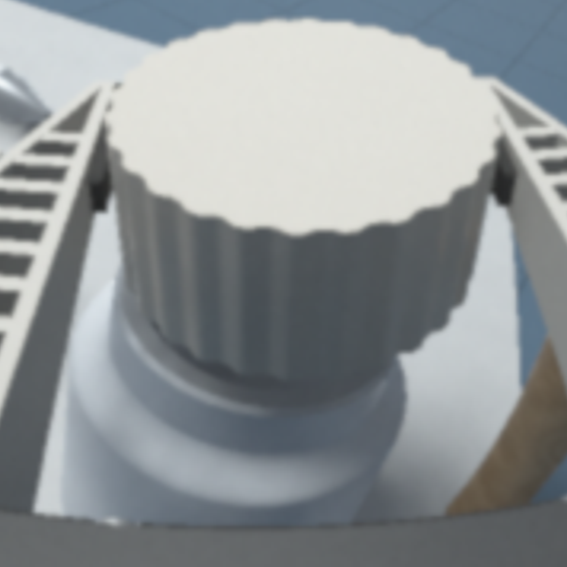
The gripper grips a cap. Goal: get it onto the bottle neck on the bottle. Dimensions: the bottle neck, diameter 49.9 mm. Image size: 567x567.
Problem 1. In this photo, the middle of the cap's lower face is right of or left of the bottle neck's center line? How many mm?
right, 3.2 mm

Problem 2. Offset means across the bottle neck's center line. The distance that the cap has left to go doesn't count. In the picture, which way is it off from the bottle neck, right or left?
right

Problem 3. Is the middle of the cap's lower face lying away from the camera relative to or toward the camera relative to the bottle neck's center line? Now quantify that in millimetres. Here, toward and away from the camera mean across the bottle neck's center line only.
toward, 0.7 mm

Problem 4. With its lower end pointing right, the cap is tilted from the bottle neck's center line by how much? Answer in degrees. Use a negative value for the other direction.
10.4

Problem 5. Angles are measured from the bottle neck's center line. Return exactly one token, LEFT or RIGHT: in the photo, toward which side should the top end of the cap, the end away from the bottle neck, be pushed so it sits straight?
RIGHT

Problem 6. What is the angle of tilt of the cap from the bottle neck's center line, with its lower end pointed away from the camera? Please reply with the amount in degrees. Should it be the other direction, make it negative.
3.2

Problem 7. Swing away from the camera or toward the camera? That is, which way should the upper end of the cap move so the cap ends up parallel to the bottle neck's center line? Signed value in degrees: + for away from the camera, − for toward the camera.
3.2

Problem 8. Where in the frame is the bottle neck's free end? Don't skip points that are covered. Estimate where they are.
(262, 298)

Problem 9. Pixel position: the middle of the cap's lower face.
(298, 246)

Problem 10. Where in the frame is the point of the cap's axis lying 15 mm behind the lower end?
(301, 172)

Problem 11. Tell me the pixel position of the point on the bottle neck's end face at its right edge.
(399, 332)

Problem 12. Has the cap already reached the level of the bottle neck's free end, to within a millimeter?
no

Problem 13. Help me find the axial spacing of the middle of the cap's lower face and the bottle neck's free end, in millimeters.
14.0 mm

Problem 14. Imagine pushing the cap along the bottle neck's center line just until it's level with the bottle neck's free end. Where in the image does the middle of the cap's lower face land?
(280, 306)
